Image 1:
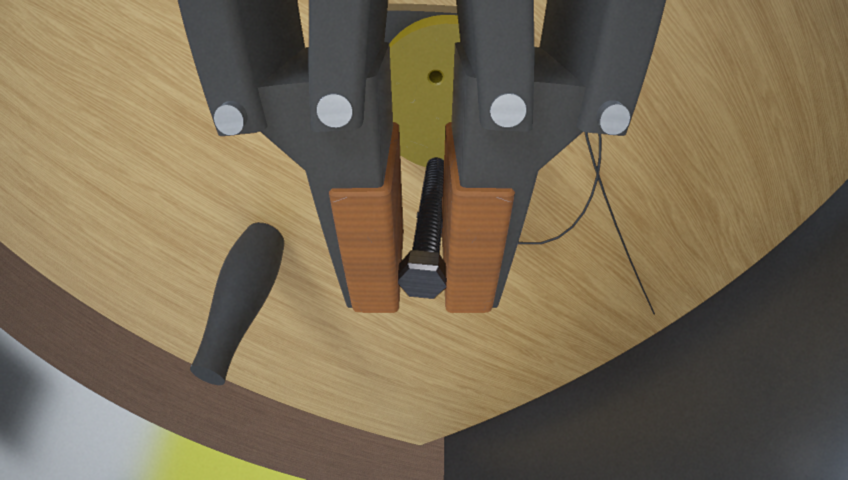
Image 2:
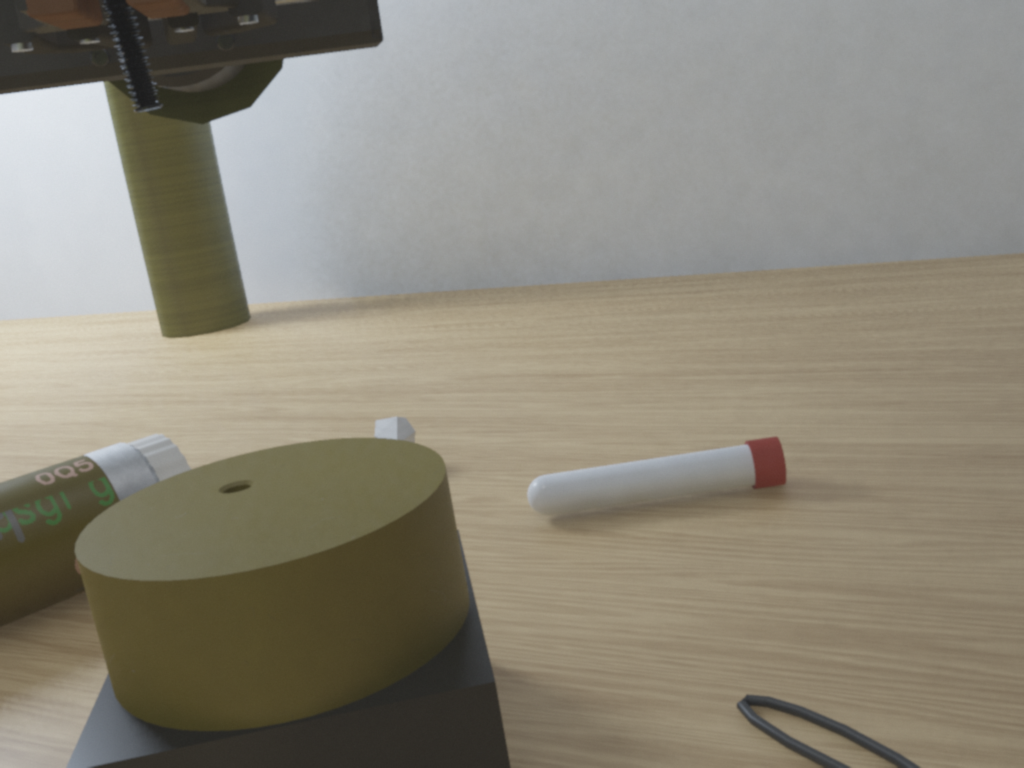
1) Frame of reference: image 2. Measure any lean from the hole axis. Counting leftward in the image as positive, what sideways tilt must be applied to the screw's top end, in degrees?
-4°
